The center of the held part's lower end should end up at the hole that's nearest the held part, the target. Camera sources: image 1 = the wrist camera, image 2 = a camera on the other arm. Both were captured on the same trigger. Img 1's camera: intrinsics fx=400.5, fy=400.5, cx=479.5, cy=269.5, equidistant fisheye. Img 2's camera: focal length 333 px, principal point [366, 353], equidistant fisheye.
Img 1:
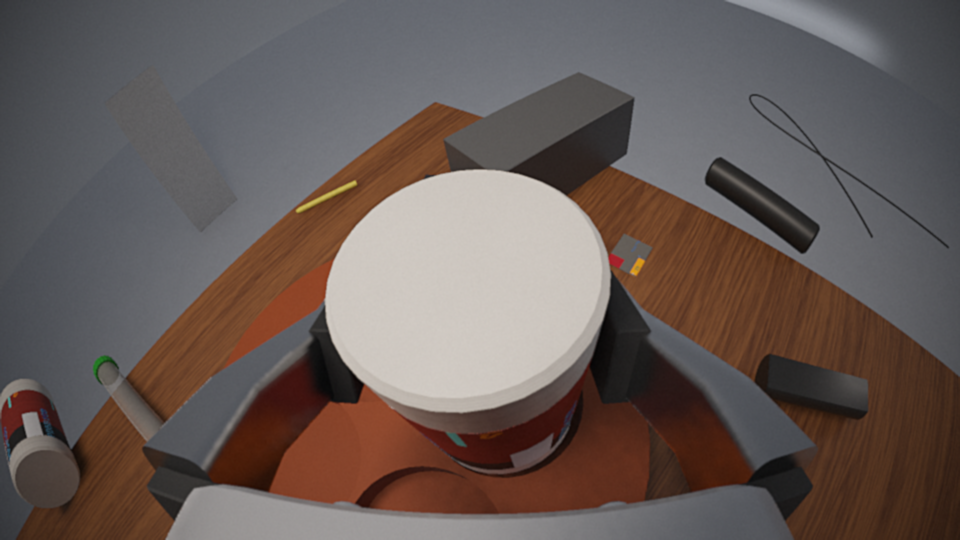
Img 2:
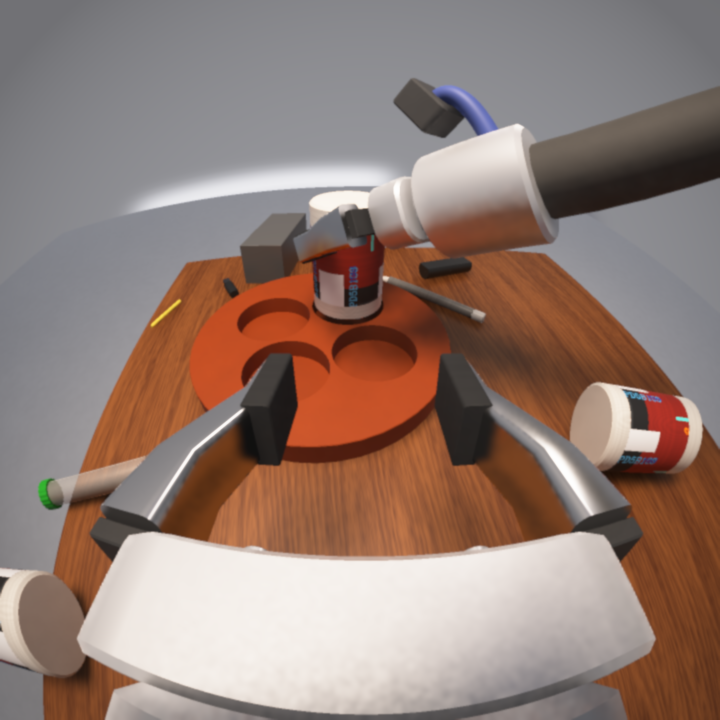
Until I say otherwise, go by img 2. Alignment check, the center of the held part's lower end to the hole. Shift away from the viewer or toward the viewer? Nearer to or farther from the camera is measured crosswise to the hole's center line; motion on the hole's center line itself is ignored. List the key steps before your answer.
Img 2: leading end at [347, 301], hole at [347, 303]
Img 1: leading end at [499, 401], hole at [504, 400]
Let g be the gap along the axis, d the offset away from img 2's camera, and s the offset to the right in img 2
s ≈ 0.0 mm
In img 2 it looks 1.9 mm out along the axis: 0.84 g + 0.54 d = 1.9
In img 1 it looks -2.2 mm across the axis (right is positive): 0.84 d + 0.54 s = -2.2
Solving: g = 3.9 mm, d = -2.6 mm
=> Away
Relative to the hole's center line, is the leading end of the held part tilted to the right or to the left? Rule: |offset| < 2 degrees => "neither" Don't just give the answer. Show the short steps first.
Leading end at [347, 301]
50 mm back along its center line: [348, 253]
If it were straight, that would be at [348, 253]
The difference has a component of 0.1 px to the right
At about 1.16 px/mm, that's 0.1 / 1.16 = 0.1 mm
Its rear end leans asin(0.1 / 50) = 0° that way
=> neither
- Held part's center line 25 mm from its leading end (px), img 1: [493, 382]
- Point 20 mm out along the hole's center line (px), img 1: [500, 385]
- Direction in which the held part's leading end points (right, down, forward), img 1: [0.13, 0.58, 0.80]
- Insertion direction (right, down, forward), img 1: [0.13, 0.58, 0.80]
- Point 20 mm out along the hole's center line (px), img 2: [347, 285]
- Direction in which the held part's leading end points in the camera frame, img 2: [-0.03, 0.75, 0.66]
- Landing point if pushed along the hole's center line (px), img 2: [347, 305]
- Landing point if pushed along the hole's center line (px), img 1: [500, 404]
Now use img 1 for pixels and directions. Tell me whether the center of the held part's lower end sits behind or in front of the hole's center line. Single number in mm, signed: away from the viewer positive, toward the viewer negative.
-1.4
